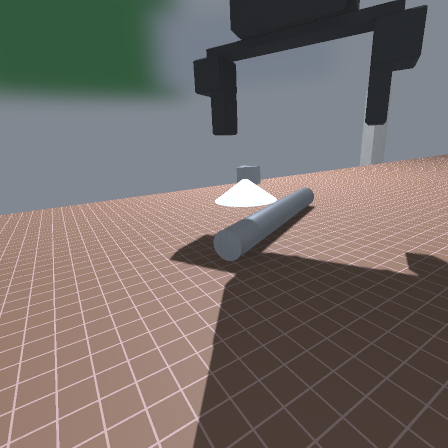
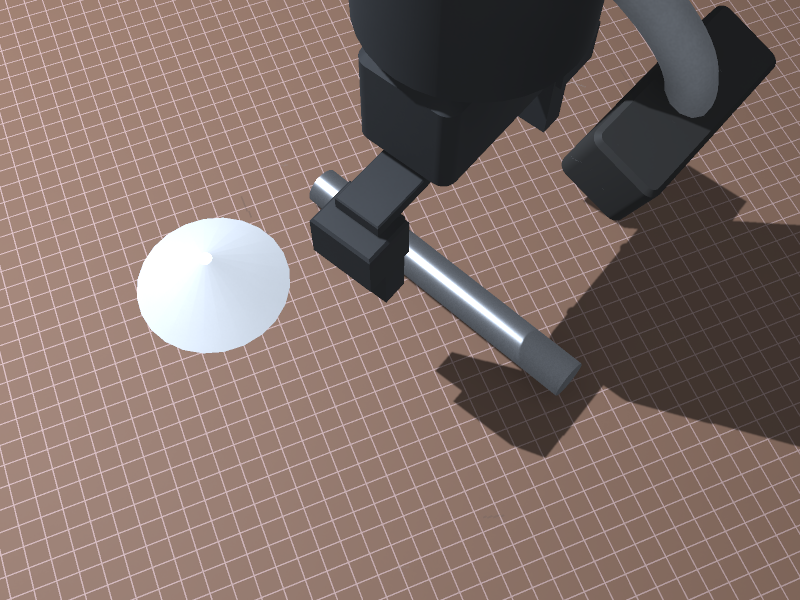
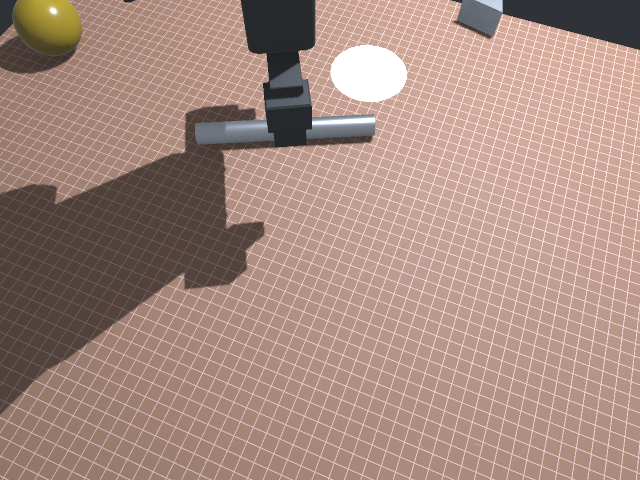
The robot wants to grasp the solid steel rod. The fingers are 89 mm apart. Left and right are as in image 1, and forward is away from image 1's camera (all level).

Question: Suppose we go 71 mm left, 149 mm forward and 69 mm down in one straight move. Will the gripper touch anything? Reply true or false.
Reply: true
